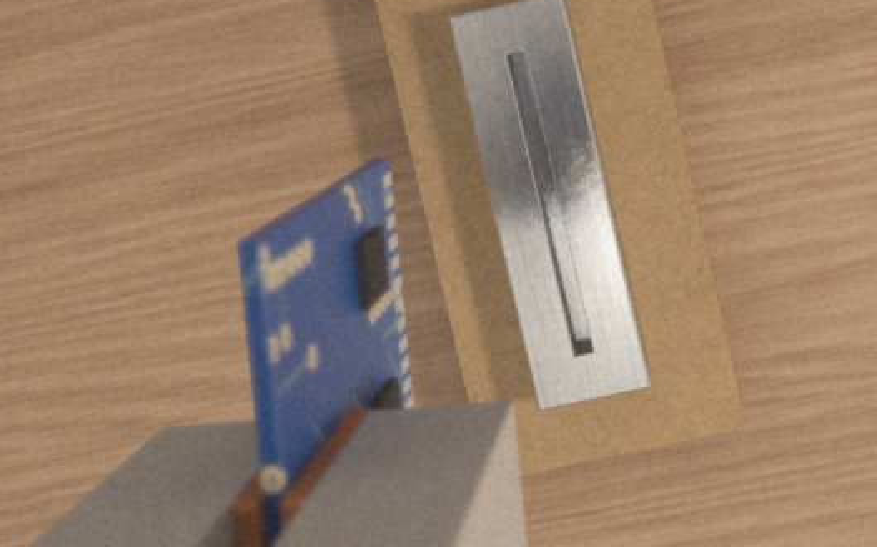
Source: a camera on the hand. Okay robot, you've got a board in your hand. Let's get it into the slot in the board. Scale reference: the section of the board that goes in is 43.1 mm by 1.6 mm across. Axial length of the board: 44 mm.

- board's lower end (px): [402, 374]
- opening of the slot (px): [549, 204]
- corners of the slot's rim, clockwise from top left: [505, 54], [524, 50], [593, 352], [574, 356]
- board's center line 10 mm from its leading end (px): [381, 405]
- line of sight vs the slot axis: 11°
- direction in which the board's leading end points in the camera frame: [0.02, -0.05, 1.00]

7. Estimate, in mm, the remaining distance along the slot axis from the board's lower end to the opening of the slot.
Can't tell exactly when looking along the axis: roughly 62 to 84 mm. A look from the side would settle it.
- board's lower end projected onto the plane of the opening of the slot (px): [490, 248]

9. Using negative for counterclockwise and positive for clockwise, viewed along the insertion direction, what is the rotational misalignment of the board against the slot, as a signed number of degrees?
+8°

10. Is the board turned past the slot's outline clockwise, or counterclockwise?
clockwise

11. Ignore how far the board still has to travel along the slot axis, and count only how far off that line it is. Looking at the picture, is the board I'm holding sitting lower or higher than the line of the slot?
lower

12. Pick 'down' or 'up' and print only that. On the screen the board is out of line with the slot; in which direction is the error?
down
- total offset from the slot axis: 11 mm
